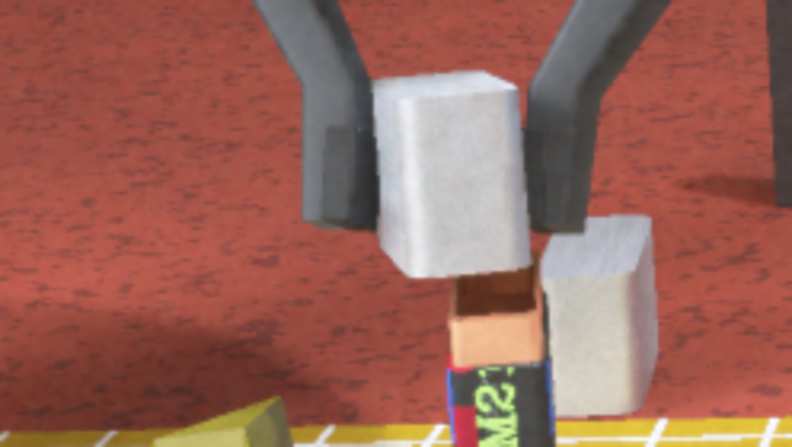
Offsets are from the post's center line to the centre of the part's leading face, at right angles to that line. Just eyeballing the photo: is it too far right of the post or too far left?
It's too far left.
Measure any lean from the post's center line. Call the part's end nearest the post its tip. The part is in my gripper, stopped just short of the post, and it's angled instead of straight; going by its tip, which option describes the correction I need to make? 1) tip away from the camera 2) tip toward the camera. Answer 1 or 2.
1
